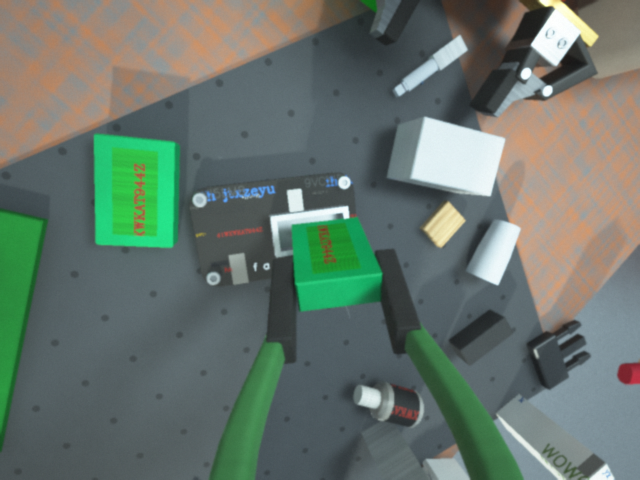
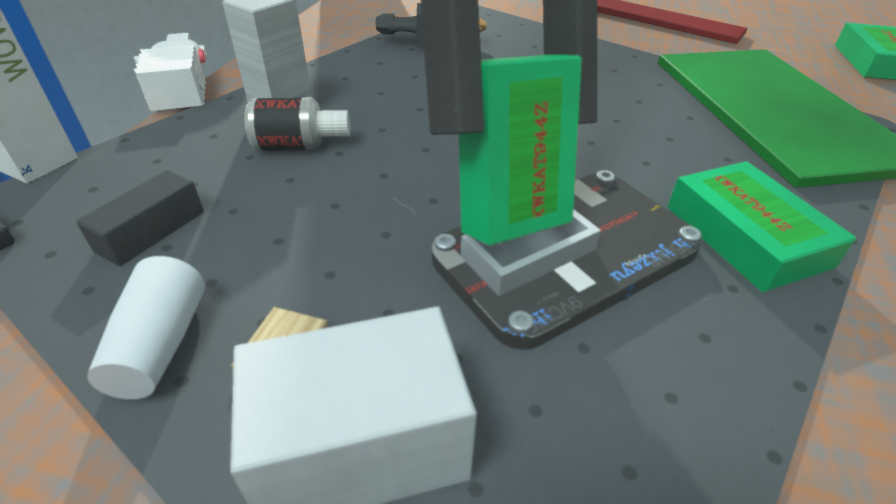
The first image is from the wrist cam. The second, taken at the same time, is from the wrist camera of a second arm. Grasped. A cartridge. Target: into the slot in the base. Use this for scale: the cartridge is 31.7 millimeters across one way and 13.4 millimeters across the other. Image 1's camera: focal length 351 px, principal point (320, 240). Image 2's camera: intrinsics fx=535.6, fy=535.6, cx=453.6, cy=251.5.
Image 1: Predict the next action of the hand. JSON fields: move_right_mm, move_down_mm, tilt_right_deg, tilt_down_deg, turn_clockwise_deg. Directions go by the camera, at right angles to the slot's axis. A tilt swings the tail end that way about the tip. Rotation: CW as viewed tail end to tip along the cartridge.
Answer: {"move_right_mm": -5.6, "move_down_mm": 0.2, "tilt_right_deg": 6, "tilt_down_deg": -19, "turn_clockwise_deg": 1}
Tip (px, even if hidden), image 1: (325, 232)
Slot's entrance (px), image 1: (312, 231)
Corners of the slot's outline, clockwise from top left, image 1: (276, 221), (343, 212), (346, 241), (280, 251)
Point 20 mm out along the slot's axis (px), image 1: (321, 239)
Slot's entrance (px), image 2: (531, 233)
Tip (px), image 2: (518, 228)
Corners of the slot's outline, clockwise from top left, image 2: (473, 238), (556, 203), (589, 228), (503, 267)
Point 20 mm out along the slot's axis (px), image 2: (540, 178)
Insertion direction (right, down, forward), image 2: [-0.02, 0.74, 0.67]
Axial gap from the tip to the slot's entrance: 4 mm
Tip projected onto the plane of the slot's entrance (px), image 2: (516, 238)
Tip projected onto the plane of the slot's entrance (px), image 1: (323, 230)
